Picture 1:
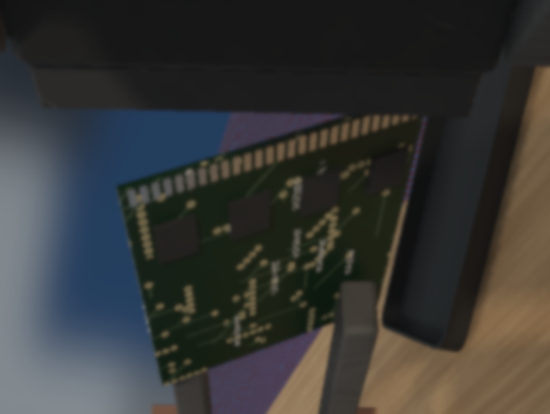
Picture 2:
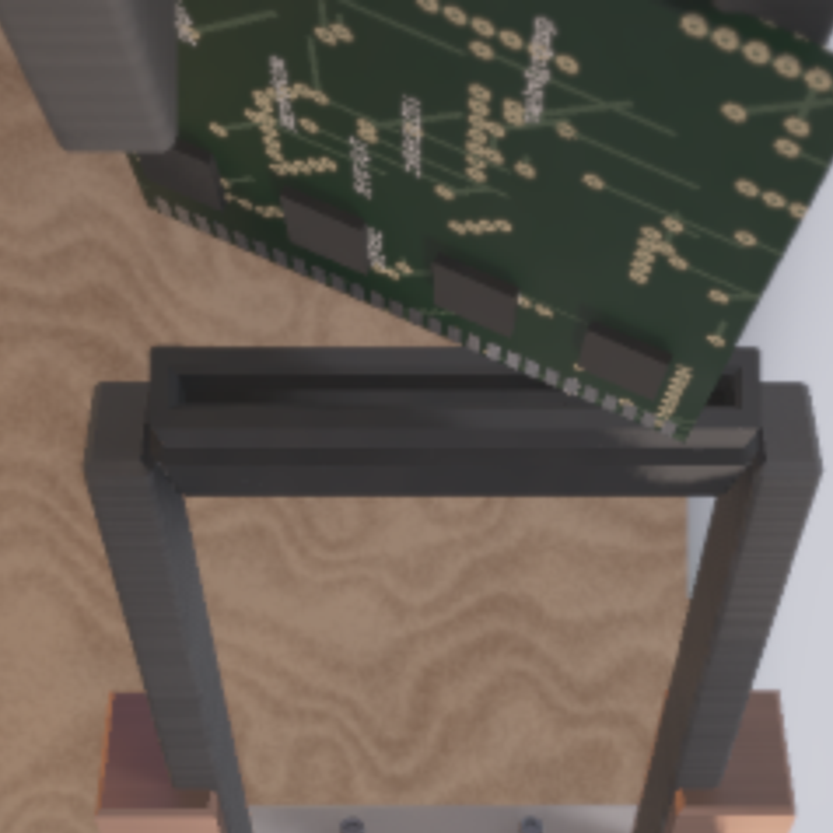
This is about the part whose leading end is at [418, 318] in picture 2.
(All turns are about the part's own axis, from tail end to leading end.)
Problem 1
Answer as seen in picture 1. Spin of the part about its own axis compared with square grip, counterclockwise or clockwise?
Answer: counterclockwise

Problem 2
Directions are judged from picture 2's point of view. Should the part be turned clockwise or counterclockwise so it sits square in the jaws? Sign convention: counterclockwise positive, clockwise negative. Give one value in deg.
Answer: 24

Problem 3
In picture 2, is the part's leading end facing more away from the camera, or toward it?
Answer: away
